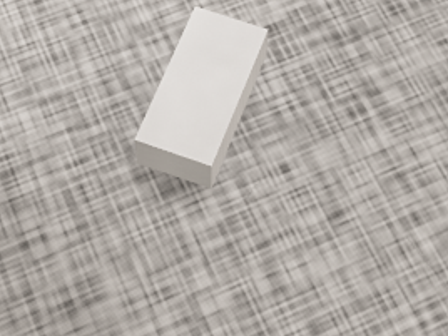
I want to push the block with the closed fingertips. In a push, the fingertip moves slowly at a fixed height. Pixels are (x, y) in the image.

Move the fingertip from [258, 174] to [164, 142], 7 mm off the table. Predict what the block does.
It slides, and turns clockwise by about 45° (seen from above).
